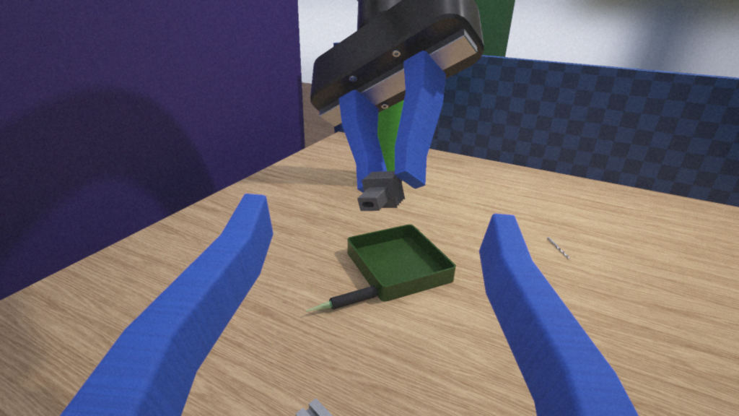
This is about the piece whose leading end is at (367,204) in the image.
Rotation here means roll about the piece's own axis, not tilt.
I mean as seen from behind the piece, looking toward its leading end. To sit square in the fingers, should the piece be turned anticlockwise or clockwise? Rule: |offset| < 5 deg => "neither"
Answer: clockwise
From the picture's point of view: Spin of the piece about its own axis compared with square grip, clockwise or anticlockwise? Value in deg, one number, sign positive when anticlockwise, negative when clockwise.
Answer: -16
